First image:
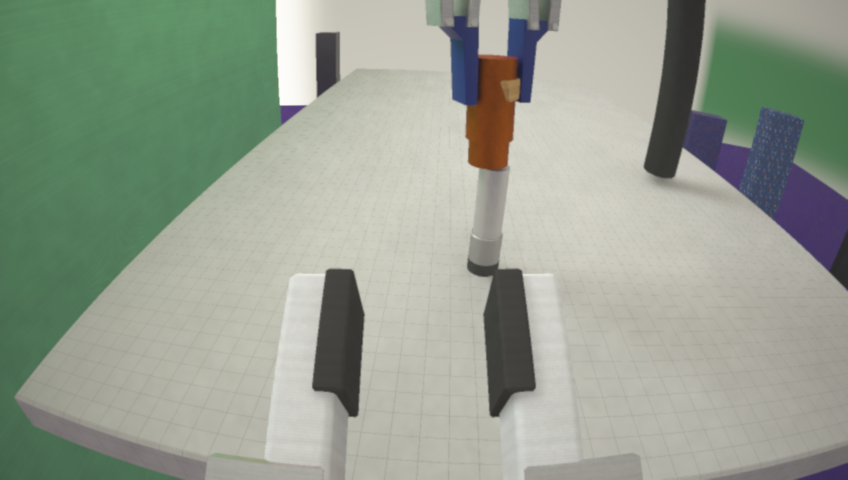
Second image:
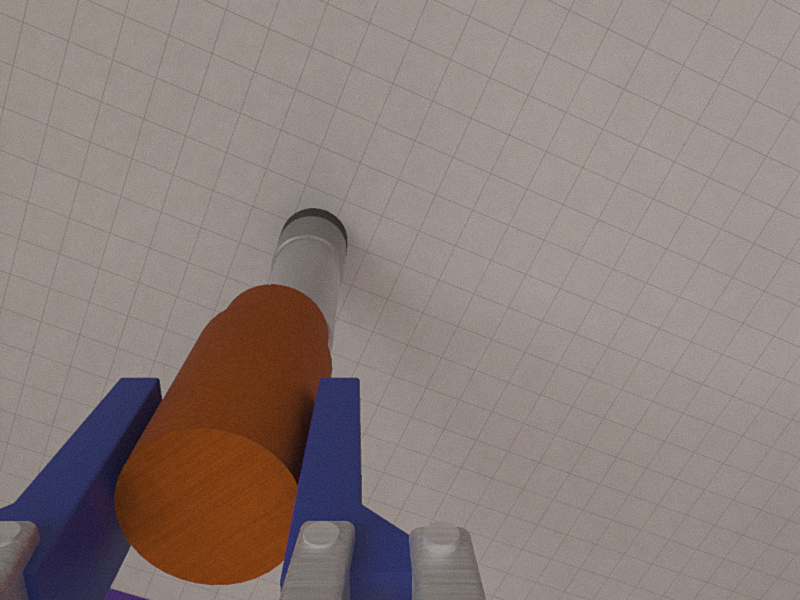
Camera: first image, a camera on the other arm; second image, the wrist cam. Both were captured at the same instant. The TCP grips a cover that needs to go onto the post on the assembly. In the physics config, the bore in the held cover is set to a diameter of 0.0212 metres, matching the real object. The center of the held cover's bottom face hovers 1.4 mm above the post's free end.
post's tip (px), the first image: (494, 165)
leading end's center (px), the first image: (487, 162)
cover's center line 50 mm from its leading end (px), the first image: (491, 86)
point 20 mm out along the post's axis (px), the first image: (497, 136)
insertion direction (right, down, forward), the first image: [-0.04, 0.87, 0.50]
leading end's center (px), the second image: (275, 334)
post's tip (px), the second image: (292, 341)
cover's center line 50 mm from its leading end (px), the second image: (233, 446)
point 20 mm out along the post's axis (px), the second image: (283, 380)
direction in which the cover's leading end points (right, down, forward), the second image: [0.00, -0.37, 0.93]
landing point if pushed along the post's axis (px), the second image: (275, 331)
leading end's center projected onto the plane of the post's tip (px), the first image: (487, 164)

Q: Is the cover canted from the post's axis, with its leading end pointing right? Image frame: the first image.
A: yes

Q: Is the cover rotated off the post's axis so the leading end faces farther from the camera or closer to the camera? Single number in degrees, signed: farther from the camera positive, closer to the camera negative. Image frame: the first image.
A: -0.6

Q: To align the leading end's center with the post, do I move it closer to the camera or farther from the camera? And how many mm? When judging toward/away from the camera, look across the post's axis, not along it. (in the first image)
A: closer, 0.3 mm

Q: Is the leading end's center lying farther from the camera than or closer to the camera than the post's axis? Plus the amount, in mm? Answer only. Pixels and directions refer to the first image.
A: farther, 0.3 mm

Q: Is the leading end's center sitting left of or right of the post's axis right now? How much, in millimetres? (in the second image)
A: left, 4.4 mm

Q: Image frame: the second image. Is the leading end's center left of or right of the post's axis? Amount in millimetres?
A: left, 4.4 mm

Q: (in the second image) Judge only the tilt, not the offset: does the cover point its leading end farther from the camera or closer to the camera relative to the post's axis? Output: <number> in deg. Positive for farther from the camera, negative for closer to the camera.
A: +1.1

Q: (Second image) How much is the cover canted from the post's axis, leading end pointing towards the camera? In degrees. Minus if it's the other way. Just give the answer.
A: -1.1
